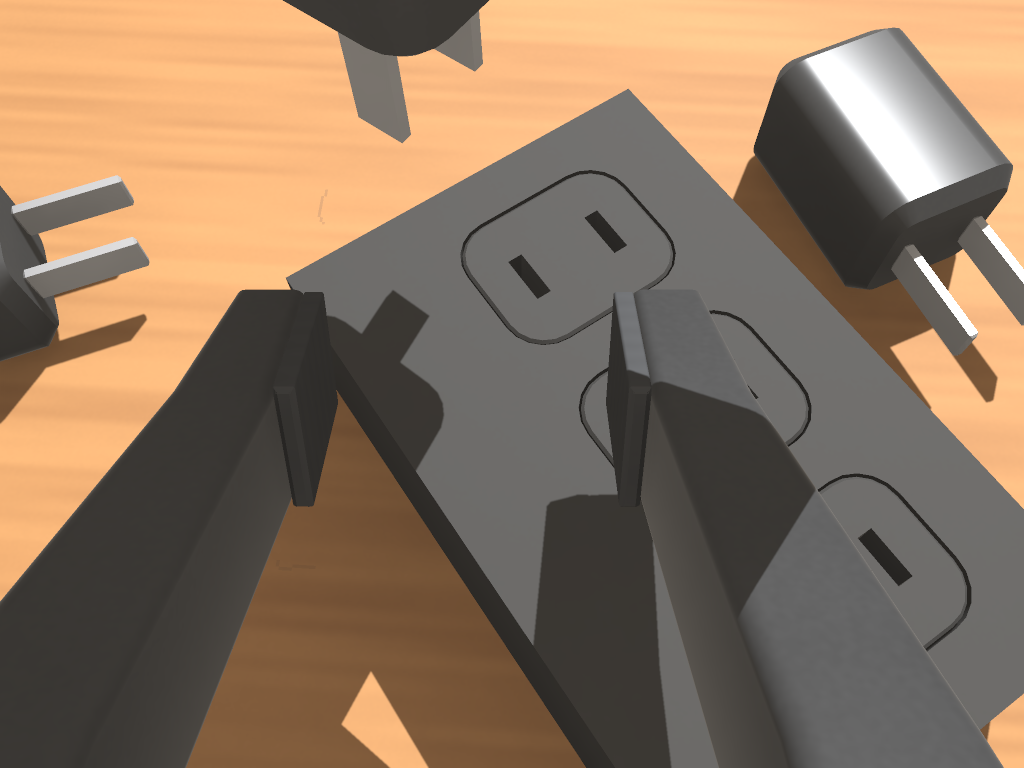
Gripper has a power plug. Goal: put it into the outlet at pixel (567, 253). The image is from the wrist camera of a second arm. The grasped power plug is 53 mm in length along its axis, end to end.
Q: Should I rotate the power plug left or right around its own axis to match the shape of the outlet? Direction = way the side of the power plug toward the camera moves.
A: left
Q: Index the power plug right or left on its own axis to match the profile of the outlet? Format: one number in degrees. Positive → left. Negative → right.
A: 19
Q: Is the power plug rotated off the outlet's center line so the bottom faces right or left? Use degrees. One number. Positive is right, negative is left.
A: 1
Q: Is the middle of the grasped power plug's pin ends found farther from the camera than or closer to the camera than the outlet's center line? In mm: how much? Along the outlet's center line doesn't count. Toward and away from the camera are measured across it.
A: farther, 4 mm
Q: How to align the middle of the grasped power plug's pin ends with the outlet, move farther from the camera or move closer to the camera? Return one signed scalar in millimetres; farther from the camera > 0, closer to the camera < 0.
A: -4
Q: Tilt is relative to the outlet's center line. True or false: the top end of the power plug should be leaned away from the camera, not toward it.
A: False
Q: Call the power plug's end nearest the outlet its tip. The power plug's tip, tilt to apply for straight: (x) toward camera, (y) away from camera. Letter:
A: y
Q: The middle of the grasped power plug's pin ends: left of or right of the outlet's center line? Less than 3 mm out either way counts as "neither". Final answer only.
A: left
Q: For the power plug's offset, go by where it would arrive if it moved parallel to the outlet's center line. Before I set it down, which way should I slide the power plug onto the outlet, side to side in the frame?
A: Right
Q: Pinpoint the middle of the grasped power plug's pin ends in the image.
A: [422, 92]
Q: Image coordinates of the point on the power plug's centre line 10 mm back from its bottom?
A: [411, 22]
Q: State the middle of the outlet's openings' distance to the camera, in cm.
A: 13.3 cm
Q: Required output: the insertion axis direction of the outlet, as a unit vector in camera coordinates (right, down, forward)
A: [0.01, 0.42, 0.91]
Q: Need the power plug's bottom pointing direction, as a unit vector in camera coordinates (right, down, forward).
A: [0.03, 0.45, 0.89]
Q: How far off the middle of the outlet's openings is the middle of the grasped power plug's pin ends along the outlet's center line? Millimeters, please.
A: 28 mm
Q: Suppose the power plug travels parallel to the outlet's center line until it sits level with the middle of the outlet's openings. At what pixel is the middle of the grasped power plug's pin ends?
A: [440, 231]
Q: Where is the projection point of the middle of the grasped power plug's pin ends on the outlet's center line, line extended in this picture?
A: [578, 117]
